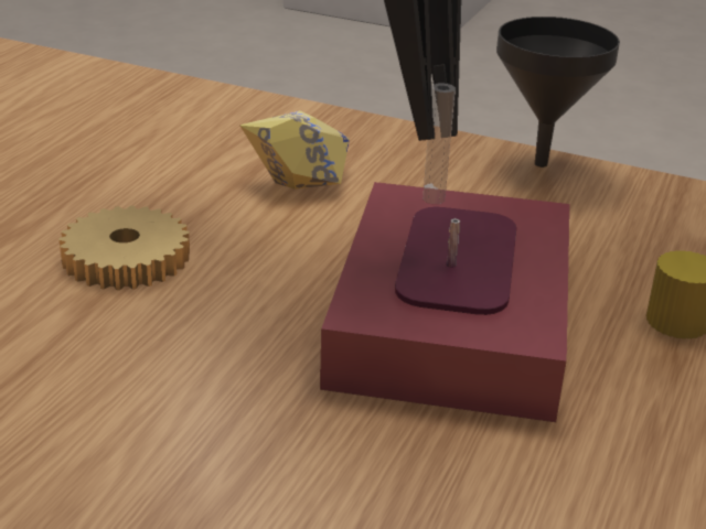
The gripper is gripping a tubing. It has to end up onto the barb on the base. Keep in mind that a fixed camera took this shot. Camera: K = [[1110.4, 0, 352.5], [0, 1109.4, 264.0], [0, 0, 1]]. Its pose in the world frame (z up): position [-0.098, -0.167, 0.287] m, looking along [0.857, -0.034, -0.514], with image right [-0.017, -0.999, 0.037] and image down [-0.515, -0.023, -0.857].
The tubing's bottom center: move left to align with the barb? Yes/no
No
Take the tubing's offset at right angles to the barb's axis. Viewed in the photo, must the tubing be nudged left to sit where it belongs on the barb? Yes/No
No
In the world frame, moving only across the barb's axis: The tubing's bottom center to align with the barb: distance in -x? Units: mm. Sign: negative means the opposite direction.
6.8
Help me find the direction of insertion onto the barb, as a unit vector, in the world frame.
[0.00, 0.00, -1.00]
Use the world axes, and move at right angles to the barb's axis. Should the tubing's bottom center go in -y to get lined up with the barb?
Yes
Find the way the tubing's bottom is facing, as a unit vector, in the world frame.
[0.00, 0.00, -1.00]
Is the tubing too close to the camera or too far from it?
Too far
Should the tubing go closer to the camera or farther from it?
Closer
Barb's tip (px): (455, 220)
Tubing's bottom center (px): (433, 199)
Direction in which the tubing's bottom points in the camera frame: [-0.04, 0.86, 0.51]
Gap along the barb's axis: 5.6 mm
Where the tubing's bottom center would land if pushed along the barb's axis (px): (432, 212)
